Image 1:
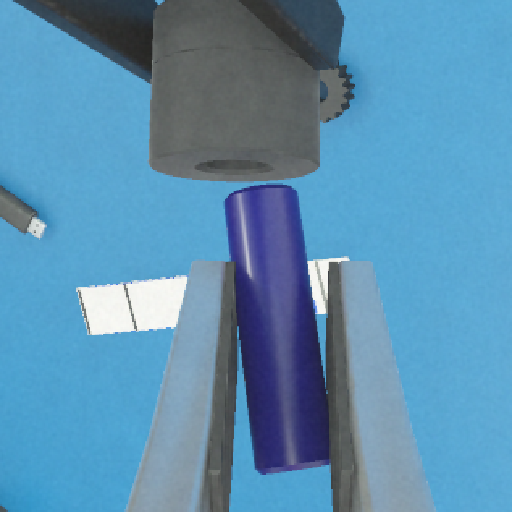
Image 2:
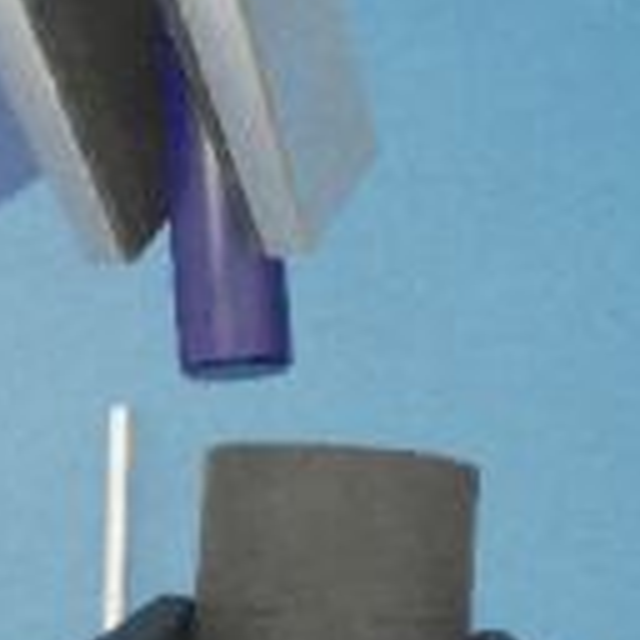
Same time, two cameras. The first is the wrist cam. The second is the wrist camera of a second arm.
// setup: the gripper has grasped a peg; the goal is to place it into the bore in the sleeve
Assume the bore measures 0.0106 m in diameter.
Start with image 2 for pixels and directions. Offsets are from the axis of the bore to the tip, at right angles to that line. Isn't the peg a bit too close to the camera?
Yes

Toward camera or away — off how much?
9 mm toward the camera.
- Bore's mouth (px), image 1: x=234, y=167
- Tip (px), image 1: x=260, y=192
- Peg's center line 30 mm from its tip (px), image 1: x=290, y=423
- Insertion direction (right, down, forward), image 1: [0.00, -0.97, 0.25]
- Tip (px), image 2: x=237, y=374
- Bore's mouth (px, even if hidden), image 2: x=342, y=458
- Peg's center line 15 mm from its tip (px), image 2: x=224, y=208
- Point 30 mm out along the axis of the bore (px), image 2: x=365, y=146
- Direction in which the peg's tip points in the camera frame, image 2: [0.11, 0.99, -0.12]
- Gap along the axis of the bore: 6 mm
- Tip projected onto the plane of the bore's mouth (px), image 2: x=232, y=440
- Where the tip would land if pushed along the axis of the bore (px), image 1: x=260, y=150

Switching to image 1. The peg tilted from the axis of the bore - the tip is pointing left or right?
Left

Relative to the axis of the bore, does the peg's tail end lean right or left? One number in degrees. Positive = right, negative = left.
8

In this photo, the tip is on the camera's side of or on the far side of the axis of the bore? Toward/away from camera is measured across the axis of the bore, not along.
Camera's side
